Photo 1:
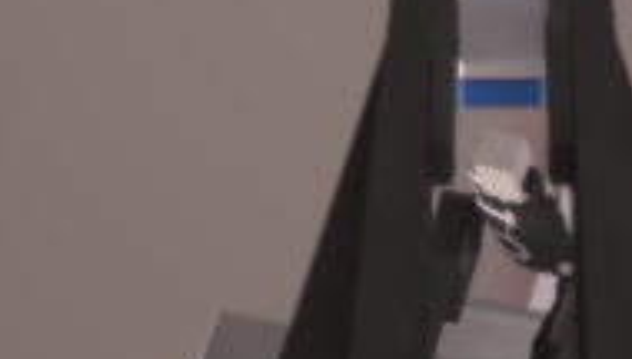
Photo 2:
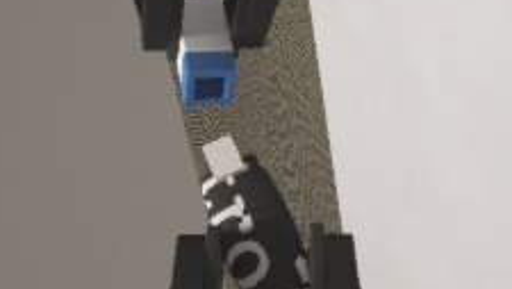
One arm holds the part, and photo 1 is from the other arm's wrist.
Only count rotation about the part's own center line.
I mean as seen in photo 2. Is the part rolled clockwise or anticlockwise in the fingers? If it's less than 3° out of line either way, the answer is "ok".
anticlockwise
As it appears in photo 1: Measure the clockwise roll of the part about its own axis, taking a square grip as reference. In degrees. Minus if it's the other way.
+13
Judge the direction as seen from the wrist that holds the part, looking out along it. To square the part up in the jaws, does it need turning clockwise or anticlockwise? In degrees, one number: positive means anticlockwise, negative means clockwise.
-13
